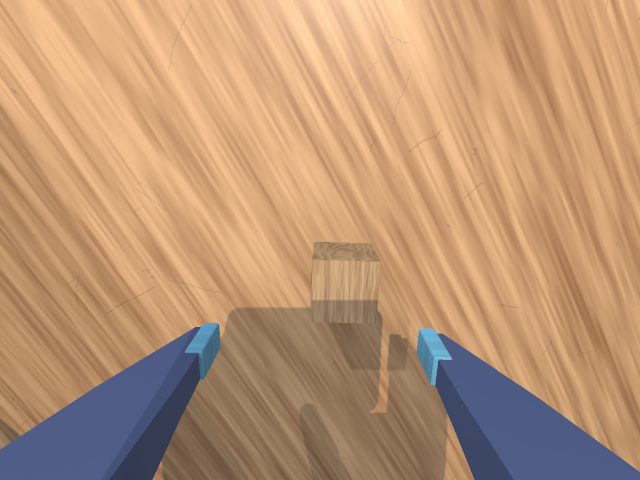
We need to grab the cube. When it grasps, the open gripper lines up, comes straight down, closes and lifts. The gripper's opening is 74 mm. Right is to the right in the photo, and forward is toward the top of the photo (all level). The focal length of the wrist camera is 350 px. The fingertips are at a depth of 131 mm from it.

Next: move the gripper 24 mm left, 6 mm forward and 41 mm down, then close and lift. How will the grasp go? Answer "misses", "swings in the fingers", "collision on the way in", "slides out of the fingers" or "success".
collision on the way in
